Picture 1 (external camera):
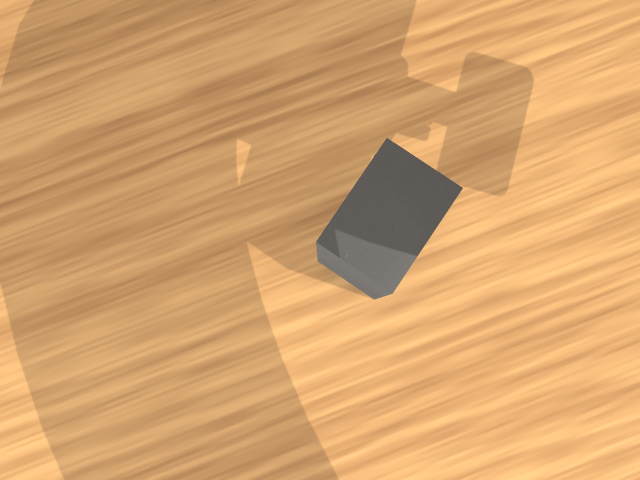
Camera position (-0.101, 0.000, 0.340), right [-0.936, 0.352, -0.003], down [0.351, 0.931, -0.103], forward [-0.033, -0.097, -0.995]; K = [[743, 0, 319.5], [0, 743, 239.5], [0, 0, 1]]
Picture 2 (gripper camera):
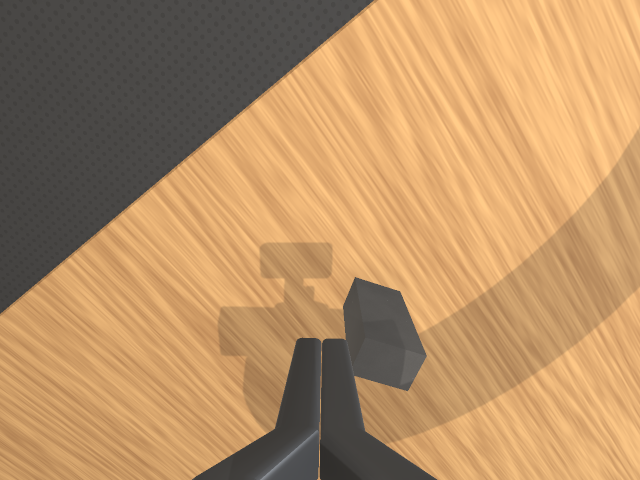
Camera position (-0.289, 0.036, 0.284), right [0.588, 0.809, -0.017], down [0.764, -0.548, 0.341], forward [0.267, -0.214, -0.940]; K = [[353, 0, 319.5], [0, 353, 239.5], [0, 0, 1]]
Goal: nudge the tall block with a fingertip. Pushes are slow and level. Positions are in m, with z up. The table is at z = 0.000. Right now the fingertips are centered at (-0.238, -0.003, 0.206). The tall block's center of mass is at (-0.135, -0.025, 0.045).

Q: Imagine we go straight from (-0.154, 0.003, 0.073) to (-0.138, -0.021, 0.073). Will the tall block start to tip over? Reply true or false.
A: true
